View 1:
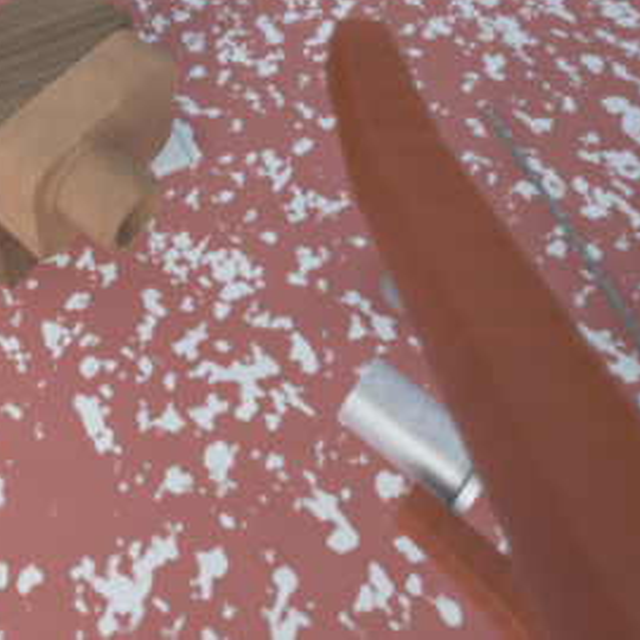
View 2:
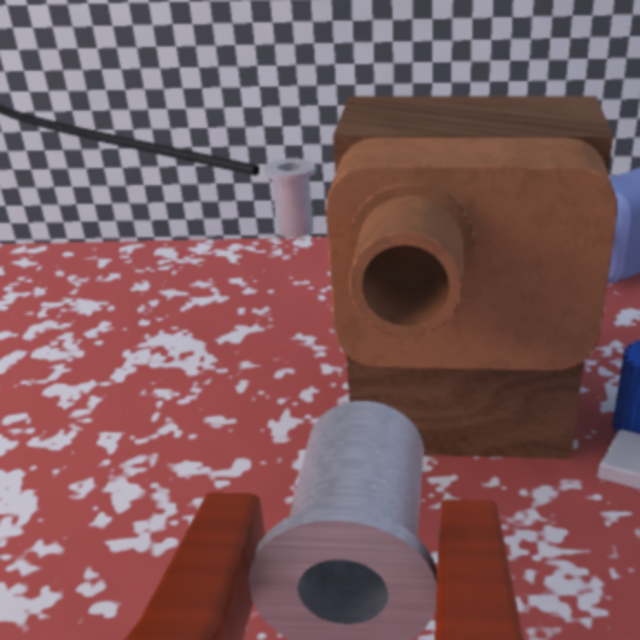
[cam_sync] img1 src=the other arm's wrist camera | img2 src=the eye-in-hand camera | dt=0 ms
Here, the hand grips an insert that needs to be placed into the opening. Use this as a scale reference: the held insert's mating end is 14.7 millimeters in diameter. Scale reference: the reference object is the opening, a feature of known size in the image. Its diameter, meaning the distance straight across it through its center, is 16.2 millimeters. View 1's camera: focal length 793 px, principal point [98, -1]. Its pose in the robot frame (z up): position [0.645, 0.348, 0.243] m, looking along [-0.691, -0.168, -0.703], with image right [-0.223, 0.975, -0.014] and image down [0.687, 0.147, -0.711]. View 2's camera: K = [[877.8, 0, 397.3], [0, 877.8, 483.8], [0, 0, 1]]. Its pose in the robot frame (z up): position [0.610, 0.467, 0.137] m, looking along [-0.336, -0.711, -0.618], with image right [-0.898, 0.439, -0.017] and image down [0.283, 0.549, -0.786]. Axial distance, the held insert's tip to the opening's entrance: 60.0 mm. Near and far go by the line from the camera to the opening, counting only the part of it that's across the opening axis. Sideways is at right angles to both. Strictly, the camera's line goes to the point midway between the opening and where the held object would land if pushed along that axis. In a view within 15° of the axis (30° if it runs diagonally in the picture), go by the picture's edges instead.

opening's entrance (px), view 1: [137, 219]
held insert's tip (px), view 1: [356, 385]
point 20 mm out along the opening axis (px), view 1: [202, 270]
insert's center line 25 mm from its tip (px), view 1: [474, 479]
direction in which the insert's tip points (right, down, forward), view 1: [-0.74, -0.47, 0.49]
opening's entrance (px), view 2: [405, 286]
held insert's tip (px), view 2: [365, 450]
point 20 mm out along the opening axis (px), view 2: [398, 339]
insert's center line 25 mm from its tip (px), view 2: [343, 590]
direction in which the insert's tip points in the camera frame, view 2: [0.07, -0.62, 0.78]
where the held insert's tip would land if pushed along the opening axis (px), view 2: [397, 255]
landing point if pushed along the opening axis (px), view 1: [134, 210]

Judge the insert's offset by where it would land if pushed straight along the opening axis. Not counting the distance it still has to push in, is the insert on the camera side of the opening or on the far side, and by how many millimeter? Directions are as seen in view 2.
On the camera side, 5.9 mm.

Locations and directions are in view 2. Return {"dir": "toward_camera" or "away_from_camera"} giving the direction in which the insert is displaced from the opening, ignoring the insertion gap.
{"dir": "toward_camera"}

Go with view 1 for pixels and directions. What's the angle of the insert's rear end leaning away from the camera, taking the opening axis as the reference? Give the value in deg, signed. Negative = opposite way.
0
